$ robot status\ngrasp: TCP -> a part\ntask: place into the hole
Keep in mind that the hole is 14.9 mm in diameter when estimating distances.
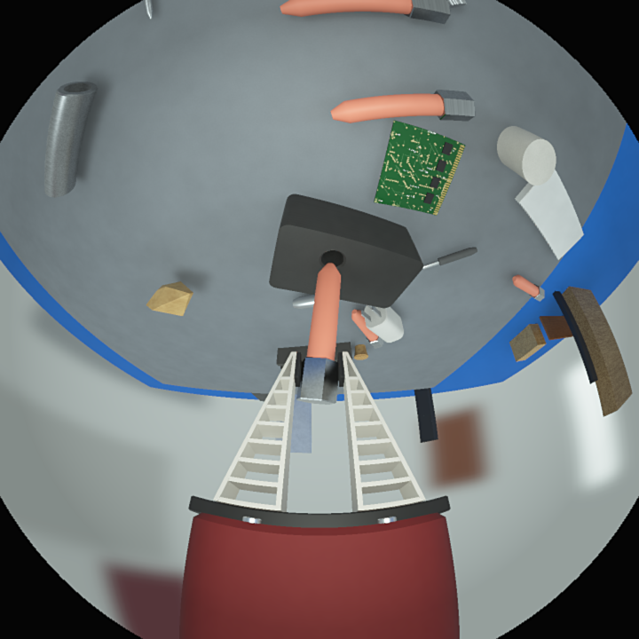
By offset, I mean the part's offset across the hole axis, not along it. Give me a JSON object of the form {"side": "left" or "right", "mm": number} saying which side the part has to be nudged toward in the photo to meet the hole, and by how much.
{"side": "right", "mm": 1.6}
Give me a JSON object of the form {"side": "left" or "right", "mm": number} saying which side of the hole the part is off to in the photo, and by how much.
{"side": "left", "mm": 1.6}
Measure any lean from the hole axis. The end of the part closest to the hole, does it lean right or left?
It leans right.
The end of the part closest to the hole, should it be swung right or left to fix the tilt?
It should be swung left.
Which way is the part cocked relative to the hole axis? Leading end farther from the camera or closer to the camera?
closer
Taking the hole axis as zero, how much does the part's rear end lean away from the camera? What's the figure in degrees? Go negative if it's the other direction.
6
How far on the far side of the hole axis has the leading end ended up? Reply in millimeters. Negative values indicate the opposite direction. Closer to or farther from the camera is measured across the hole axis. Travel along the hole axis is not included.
3.0
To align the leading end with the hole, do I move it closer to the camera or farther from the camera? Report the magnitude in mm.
closer, 3.0 mm
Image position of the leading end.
[330, 265]
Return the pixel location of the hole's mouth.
[332, 260]
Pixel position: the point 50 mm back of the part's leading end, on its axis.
[322, 337]
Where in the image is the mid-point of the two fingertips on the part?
[319, 357]
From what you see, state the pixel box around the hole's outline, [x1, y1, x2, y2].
[321, 251, 344, 268]
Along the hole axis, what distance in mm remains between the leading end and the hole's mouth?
1.9 mm
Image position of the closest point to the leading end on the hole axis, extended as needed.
[332, 262]
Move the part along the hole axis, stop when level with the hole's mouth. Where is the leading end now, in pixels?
[330, 263]
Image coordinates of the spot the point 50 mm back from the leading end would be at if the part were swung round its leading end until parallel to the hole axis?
[333, 332]
